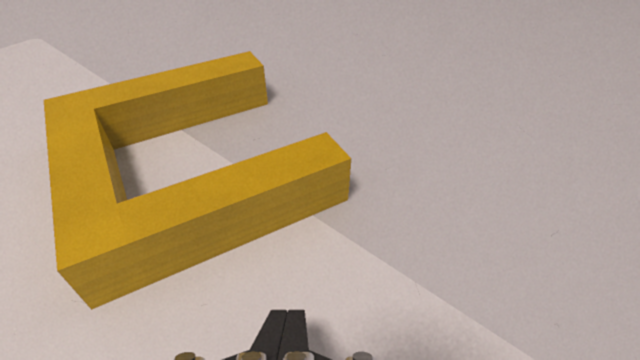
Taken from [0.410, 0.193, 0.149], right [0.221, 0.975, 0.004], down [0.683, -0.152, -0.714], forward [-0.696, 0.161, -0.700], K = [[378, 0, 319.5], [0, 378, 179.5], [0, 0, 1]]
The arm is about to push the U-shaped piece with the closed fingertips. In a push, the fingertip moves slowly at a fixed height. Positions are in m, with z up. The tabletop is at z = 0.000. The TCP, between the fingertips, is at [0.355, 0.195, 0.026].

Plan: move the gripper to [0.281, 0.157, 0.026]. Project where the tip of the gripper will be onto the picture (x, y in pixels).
[176, 192]

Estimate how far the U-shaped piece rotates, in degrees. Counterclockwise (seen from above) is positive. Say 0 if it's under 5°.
0

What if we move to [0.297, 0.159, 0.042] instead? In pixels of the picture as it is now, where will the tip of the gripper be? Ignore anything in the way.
[168, 191]

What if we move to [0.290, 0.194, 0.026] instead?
[261, 192]

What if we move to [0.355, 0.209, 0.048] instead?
[328, 291]

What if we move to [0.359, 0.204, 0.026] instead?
[314, 336]

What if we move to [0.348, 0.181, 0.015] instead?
[247, 333]
